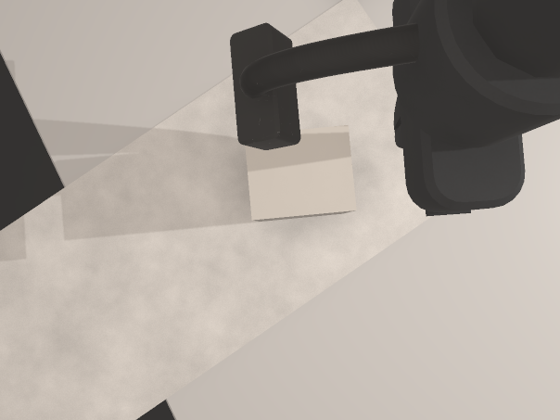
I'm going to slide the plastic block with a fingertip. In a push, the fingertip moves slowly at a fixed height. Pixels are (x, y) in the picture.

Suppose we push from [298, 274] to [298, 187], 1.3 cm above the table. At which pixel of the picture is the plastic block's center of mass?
[299, 178]

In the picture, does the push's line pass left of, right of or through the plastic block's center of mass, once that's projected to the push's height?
Through it

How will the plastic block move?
It slides along with almost no turn.
